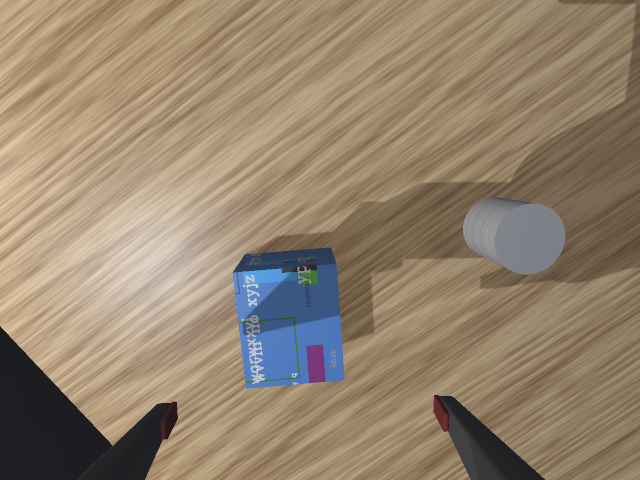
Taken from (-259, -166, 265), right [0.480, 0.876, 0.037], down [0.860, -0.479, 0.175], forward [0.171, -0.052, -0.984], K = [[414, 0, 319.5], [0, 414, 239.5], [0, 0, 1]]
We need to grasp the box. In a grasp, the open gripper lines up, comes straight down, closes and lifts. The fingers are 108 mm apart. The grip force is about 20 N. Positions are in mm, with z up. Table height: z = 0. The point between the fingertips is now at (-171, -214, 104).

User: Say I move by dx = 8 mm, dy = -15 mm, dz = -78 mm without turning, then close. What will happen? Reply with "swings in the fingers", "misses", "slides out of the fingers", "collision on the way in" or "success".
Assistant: success
